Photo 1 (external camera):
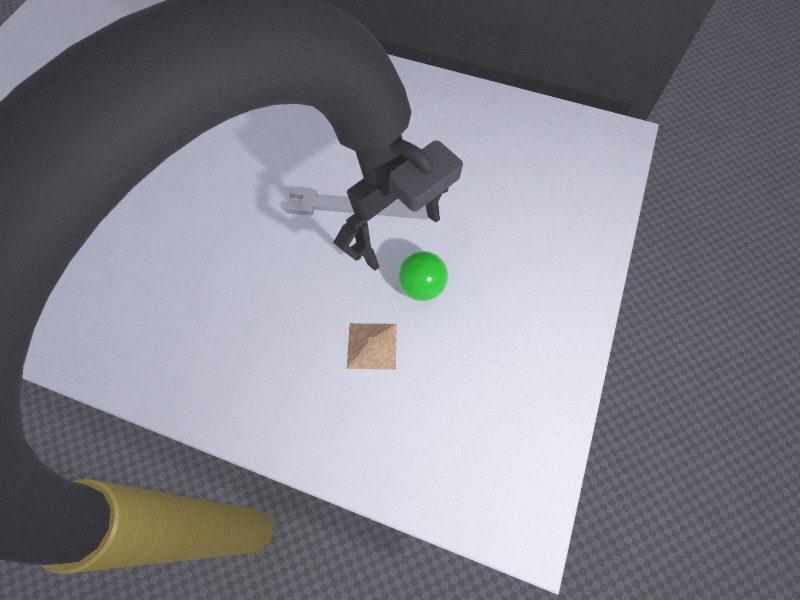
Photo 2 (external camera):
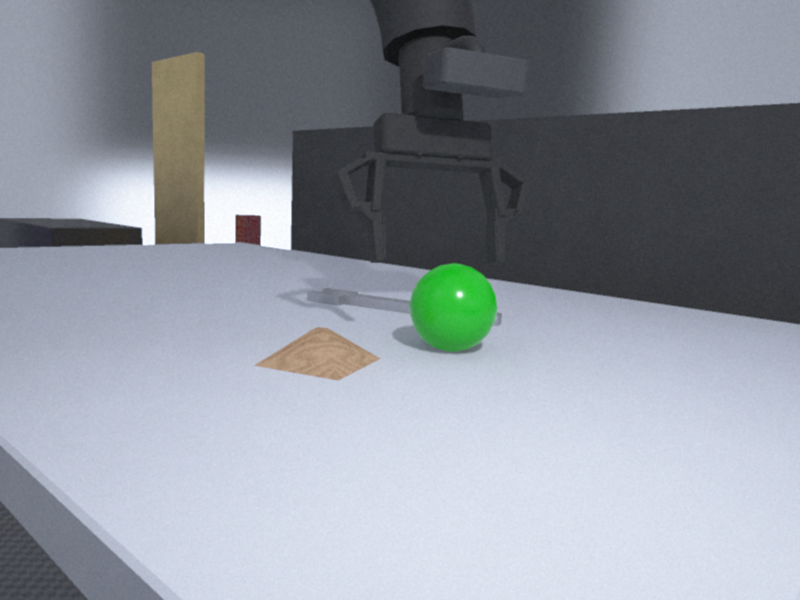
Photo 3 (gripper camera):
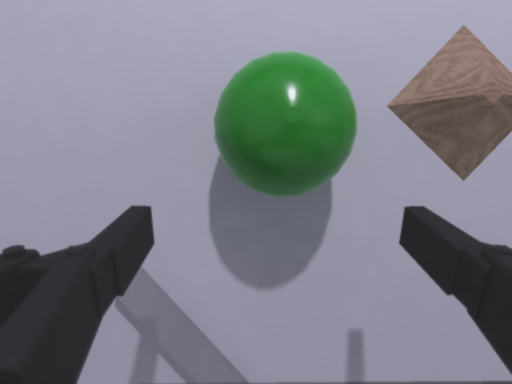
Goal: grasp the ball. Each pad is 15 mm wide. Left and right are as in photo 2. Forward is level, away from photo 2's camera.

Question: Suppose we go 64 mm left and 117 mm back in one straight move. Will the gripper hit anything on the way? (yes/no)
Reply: yes
